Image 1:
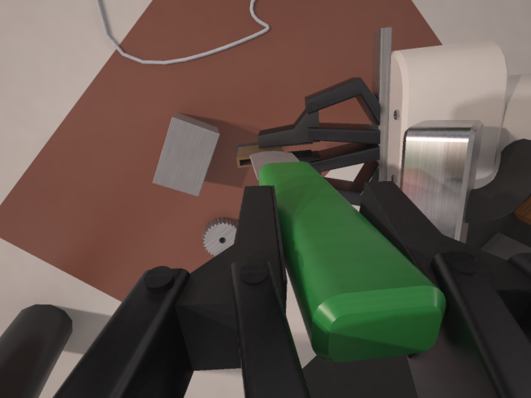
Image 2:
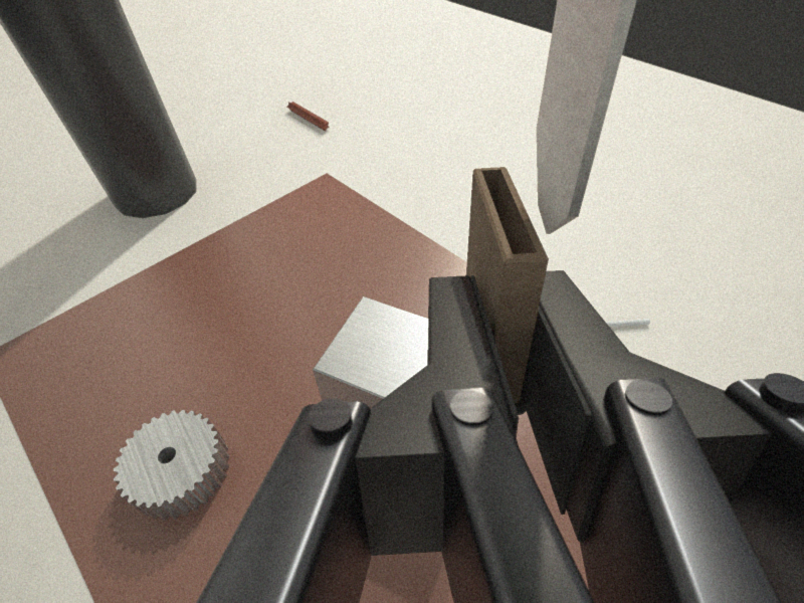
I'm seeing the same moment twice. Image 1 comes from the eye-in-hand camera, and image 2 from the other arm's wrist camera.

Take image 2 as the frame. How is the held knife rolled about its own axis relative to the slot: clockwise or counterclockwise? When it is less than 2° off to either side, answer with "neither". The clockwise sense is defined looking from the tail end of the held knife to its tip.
clockwise
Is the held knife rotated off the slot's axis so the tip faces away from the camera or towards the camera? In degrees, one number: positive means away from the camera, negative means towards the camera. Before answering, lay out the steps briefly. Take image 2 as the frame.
Tip at [543, 219]
20 mm back along its center line: [575, 67]
If it were straight, that would be at [572, 63]
The difference has a component of 3.2 px towards the camera
At about 2.61 px/mm, that's 3.2 / 2.61 = 1.2 mm
Its tail end leans asin(1.2 / 20) = 3° that way, so its tip points away from the camera
Final answer: 3
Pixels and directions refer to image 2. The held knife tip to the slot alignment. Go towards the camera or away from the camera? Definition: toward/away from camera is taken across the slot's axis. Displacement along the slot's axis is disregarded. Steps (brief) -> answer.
Image 2: tip at [543, 219], slot at [505, 206]
Image 1: tip at [269, 151], slot at [261, 160]
Let g be the gap along the axis, d the offset away from image 2's camera, and s the offset to the right in image 2
s ≈ 5.5 mm
In image 2 it looks -1.3 mm out along the axis: 0.87 g + 0.5 d - 0.02 s = -1.3
In image 1 it looks 4.9 mm across the axis (right is positive): -0.93 d + 0.38 s = 4.9
Solving: g = 0.4 mm, d = -3.0 mm
Final answer: away
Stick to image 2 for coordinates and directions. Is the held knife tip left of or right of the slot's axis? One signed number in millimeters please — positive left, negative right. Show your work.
Tip at [543, 219], slot at [505, 206]
Gap along the axis ≈ 0.4 mm
Pushed straight in, it lands at [543, 221]
Its miss has a component of 39.5 px right
Scale that way ≈ 7.16 px/mm
Offset = 39.5 / 7.16 = 5.5 mm
Final answer: -5.5
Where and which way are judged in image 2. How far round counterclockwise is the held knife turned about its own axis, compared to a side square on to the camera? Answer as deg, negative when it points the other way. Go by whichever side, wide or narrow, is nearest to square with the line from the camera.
16
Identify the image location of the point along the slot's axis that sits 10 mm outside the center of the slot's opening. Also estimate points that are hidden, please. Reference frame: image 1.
[262, 165]
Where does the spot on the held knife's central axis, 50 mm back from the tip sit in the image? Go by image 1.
[285, 178]
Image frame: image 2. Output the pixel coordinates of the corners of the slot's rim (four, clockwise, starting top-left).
[481, 170], [500, 169], [537, 252], [512, 254]
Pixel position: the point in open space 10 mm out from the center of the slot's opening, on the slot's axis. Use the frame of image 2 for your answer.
[513, 140]
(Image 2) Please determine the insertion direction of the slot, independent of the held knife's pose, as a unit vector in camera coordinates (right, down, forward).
[0.04, 0.75, 0.66]
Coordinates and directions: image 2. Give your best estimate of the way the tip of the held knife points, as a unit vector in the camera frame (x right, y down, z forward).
[0.04, 0.71, 0.71]
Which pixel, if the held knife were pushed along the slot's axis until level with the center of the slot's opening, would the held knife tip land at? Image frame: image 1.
[268, 151]
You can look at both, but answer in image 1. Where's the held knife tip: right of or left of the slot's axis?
right
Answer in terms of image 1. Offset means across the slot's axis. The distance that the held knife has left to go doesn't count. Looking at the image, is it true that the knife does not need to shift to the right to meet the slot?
Yes
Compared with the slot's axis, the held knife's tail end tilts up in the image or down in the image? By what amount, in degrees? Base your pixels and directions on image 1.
0°
